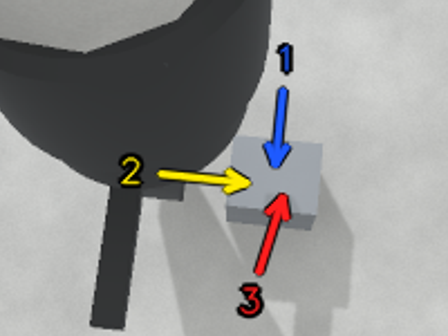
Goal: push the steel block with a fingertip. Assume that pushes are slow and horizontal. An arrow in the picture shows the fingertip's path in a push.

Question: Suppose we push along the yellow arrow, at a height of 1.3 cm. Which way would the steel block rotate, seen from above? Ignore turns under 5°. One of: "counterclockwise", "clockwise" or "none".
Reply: none
